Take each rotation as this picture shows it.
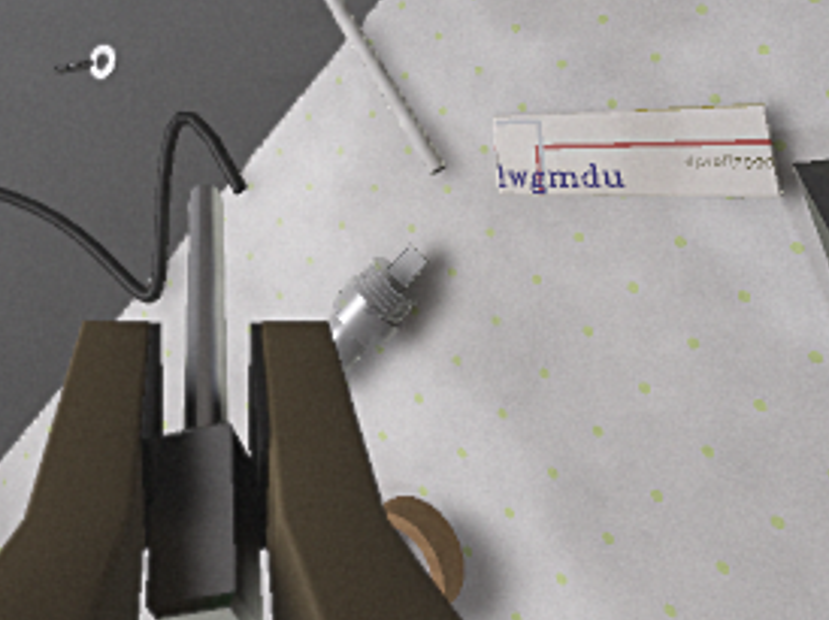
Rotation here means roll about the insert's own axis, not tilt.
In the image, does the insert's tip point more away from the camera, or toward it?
Away

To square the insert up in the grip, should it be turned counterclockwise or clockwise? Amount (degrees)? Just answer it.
20 degrees clockwise
